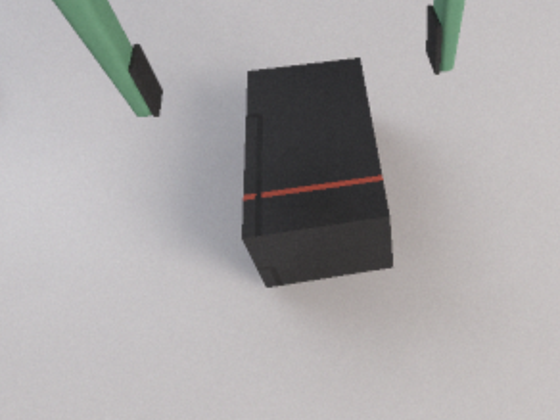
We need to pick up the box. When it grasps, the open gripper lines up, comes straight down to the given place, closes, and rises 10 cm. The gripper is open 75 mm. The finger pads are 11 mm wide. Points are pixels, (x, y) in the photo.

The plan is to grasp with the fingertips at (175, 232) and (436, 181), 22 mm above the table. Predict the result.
It's held firmly, and lifts cleanly.
